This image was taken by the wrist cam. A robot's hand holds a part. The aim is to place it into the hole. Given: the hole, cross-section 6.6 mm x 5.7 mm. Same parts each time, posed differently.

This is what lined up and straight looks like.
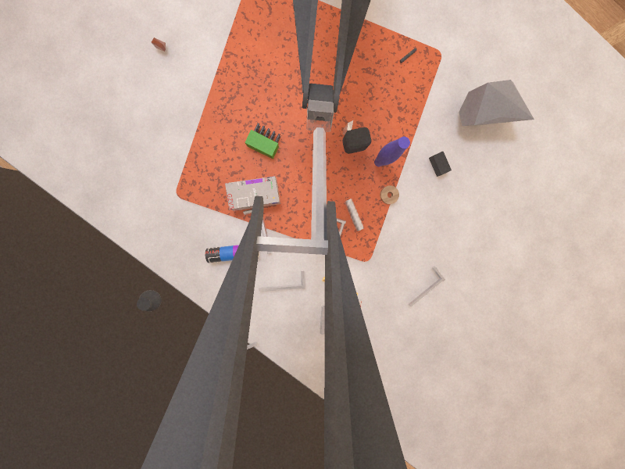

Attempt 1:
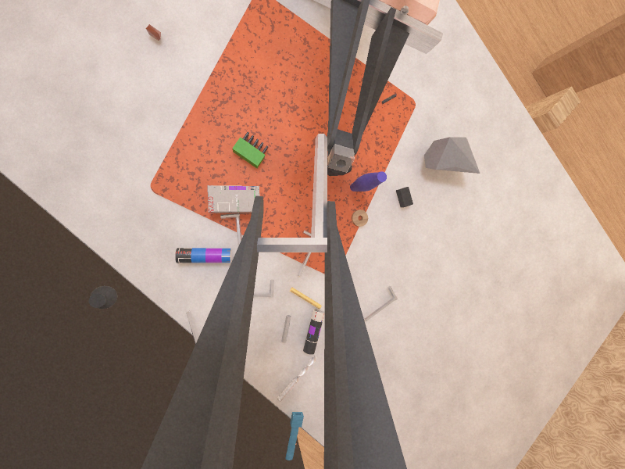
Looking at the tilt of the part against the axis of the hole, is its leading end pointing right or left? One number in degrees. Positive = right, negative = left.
0.4
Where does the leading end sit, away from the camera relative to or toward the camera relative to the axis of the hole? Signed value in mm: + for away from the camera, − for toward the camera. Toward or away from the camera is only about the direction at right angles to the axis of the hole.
-25.2
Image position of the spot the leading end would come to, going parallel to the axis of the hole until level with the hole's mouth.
x=321, y=128
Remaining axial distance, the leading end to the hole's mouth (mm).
7.9 mm

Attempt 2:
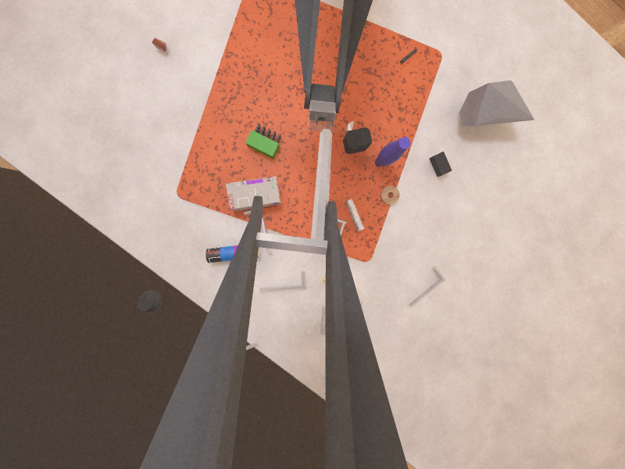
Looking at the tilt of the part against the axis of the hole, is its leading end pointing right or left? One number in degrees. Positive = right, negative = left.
3.2
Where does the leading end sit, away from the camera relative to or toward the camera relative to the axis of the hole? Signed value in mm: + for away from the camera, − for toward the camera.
0.7
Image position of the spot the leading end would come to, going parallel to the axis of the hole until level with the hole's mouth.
x=326, y=123
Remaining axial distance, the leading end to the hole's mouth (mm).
7.7 mm

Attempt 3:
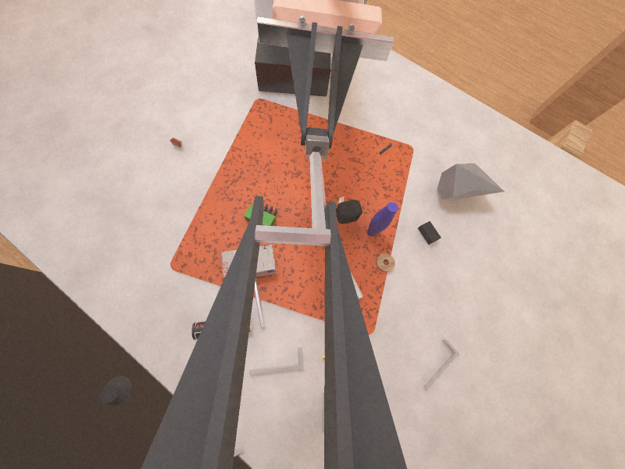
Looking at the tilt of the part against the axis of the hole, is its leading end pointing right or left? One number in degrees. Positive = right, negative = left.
0.0
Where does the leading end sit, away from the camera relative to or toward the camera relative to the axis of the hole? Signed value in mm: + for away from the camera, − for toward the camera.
-1.2
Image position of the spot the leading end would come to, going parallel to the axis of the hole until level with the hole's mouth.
x=314, y=149
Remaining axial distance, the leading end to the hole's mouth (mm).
10.1 mm

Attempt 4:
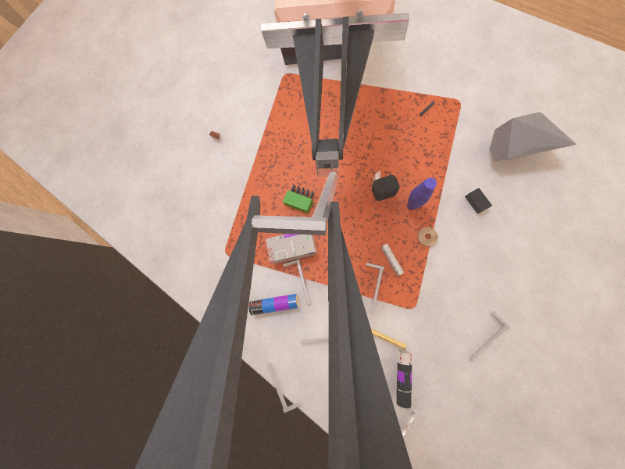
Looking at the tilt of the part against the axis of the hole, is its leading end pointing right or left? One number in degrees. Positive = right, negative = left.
4.8
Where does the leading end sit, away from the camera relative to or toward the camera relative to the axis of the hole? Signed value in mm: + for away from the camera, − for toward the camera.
-0.5
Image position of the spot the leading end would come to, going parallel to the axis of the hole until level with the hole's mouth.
x=333, y=167
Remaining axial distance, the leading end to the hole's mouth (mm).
8.6 mm

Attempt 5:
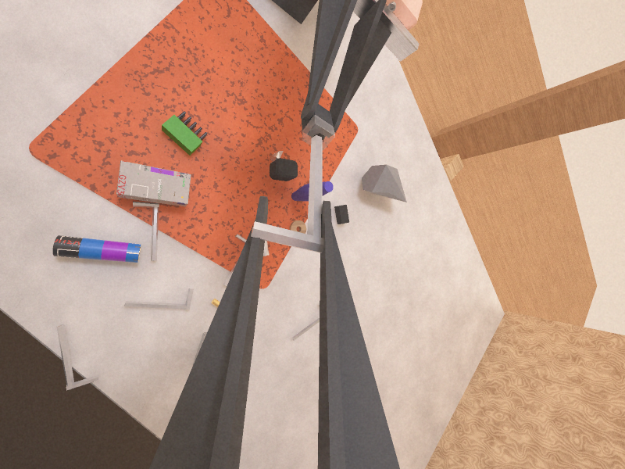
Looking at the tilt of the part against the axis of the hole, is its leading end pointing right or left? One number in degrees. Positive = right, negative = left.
4.9
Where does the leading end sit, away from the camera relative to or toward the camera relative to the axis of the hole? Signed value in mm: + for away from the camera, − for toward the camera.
-0.9
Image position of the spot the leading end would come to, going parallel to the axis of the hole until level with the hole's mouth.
x=316, y=137
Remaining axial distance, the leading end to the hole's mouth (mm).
2.2 mm

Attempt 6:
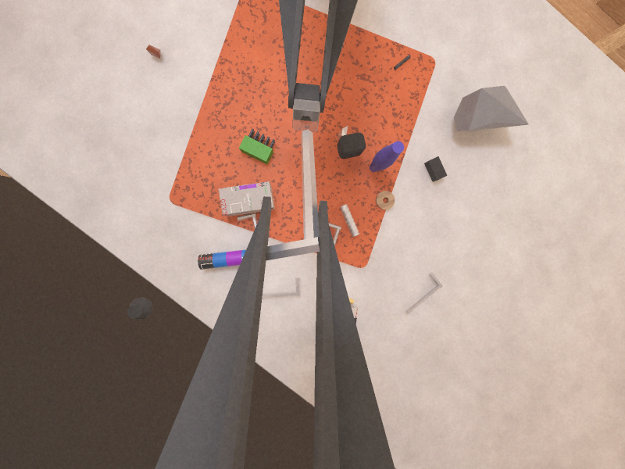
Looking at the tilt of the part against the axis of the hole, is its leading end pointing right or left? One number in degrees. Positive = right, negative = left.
-3.1
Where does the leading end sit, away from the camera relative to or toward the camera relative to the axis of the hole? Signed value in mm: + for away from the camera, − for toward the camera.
4.0
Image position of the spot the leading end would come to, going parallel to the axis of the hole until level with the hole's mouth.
x=307, y=128
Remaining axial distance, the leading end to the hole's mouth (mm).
4.5 mm

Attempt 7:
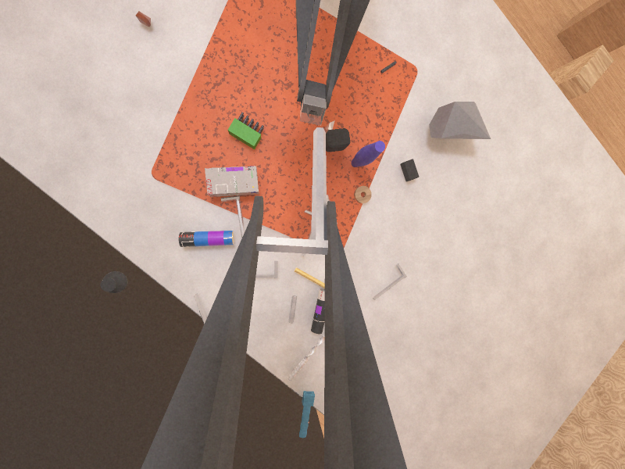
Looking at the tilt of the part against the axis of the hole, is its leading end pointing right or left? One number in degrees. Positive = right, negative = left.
0.0
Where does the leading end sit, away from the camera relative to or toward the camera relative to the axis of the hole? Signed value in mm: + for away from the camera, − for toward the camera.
-8.2
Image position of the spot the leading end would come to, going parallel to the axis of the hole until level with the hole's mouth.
x=319, y=101
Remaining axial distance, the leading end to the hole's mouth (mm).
24.6 mm
